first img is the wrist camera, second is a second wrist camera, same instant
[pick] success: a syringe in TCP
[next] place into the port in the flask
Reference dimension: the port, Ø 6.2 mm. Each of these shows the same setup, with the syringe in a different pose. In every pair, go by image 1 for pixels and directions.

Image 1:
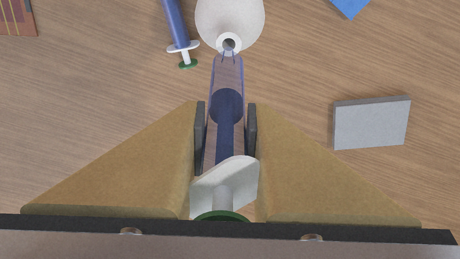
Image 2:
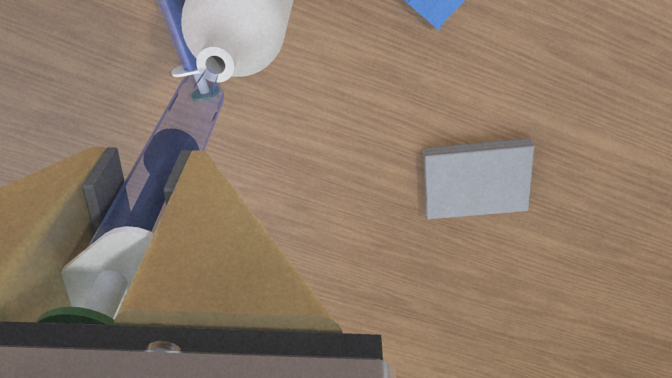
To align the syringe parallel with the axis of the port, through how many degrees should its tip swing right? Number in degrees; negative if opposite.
0

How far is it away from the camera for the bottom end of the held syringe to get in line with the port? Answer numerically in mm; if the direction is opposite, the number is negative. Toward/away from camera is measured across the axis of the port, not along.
0

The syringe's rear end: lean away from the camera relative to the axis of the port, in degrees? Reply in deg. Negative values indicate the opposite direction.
0

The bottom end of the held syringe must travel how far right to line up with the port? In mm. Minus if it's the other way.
0

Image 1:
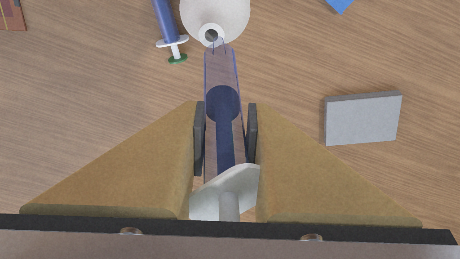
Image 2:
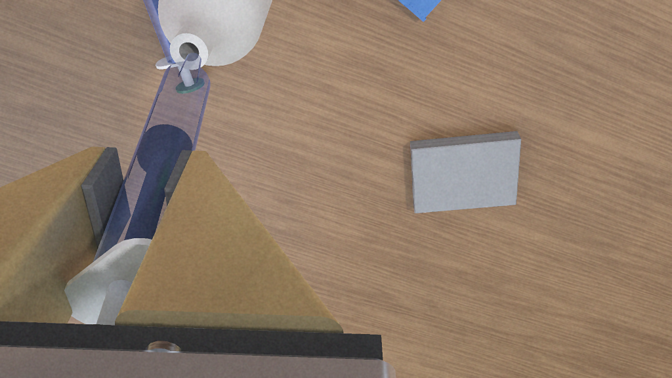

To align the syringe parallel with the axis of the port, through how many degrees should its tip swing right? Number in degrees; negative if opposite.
4

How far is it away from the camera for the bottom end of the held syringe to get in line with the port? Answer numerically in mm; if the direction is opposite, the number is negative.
1

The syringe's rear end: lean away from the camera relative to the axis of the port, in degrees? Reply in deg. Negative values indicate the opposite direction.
4

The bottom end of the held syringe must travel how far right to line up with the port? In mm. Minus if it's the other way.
-3
